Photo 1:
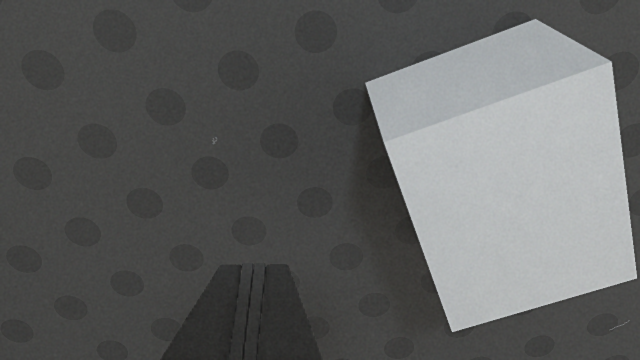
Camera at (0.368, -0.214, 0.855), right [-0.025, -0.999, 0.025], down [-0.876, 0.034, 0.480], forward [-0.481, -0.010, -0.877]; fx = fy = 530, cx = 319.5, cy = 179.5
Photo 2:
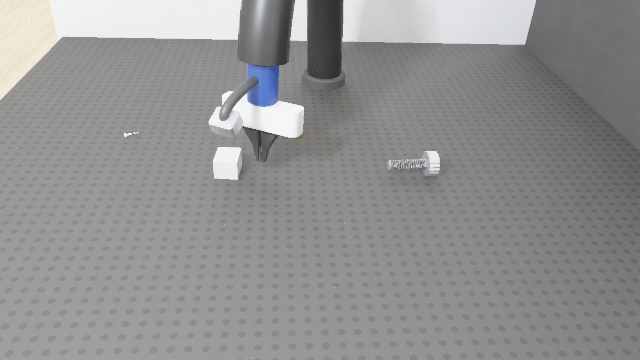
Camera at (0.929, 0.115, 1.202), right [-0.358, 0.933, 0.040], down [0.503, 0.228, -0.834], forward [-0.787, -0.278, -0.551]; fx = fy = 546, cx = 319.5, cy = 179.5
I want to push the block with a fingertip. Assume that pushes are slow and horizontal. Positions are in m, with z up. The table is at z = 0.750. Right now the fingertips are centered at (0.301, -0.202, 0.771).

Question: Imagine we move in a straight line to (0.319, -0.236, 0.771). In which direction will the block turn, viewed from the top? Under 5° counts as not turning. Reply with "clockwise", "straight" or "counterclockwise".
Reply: clockwise
